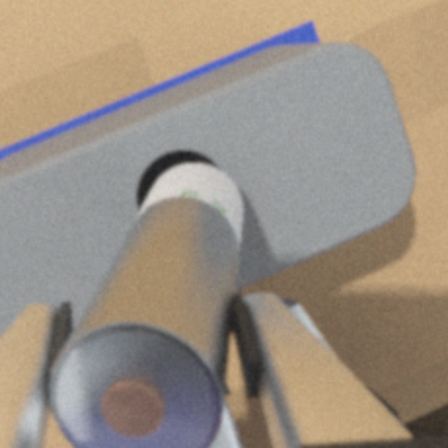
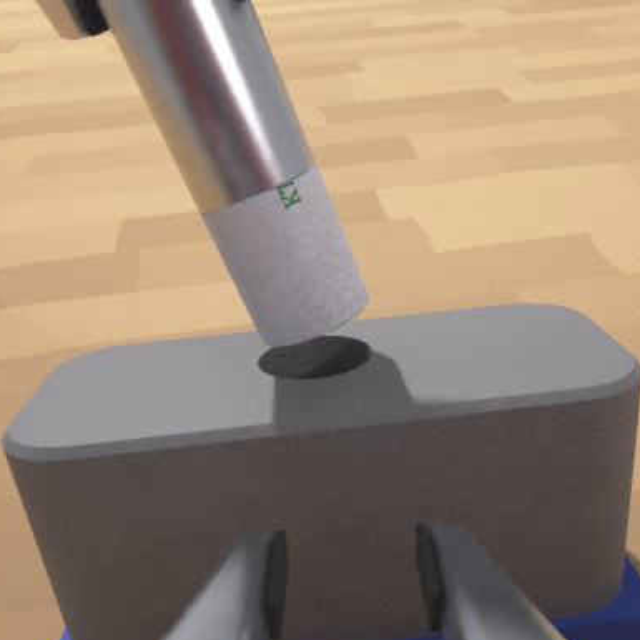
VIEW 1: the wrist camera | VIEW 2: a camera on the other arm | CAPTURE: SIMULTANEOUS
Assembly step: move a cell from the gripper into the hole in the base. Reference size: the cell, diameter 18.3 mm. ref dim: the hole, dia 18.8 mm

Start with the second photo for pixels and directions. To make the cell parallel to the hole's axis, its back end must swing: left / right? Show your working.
Tip at (316, 319)
30 mm back along its center line: (232, 129)
If it were straight, that would be at (292, 114)
The difference has a component of 61.9 px left
At about 7.23 px/mm, that's 61.9 / 7.23 = 8.6 mm
Its back end leans asin(8.6 / 30) = 17° that way, so its tip points right
So: right

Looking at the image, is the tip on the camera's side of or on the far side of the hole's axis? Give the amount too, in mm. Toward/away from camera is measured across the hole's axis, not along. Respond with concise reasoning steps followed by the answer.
The second photo: tip at (316, 319), hole at (315, 356)
The first photo: tip at (195, 208), hole at (182, 195)
Let g be the gap along the axis, d the offset away from the second photo's camera, and s the offset to the right in the second photo
s ≈ 0.9 mm
In the second photo it looks 5.7 mm out along the axis: 0.93 g + 0.36 d = 5.7
In the first photo it looks 3.5 mm out along the axis: 0.25 g - 0.93 d + 0.26 s = 3.5
Solving: g = 6.8 mm, d = -1.7 mm
So: 1.7 mm to the camera's side
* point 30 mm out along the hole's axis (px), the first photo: (212, 232)
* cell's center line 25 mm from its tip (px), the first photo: (180, 257)
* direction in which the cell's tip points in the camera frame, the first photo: [0.12, -0.27, 0.96]
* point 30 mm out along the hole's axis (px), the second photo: (291, 164)
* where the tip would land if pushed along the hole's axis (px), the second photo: (321, 359)
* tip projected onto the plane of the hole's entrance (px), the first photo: (189, 201)
